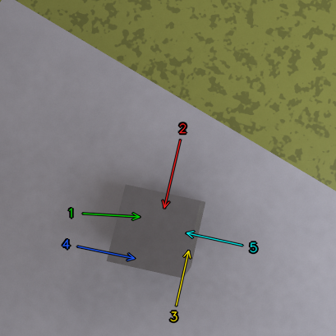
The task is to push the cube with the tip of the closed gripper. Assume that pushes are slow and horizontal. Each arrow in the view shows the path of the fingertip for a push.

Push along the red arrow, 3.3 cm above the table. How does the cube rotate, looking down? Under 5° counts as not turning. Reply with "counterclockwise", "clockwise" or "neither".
neither
